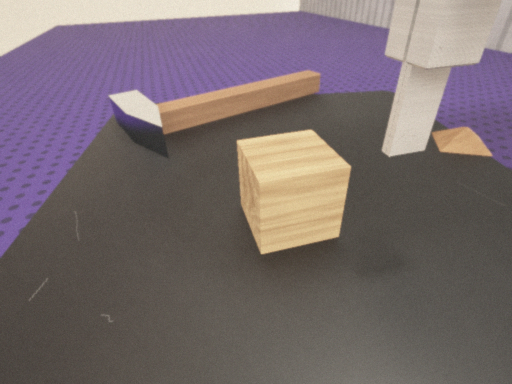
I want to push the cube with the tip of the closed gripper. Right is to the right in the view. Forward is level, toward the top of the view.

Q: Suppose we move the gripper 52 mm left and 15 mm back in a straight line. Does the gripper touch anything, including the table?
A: Yes
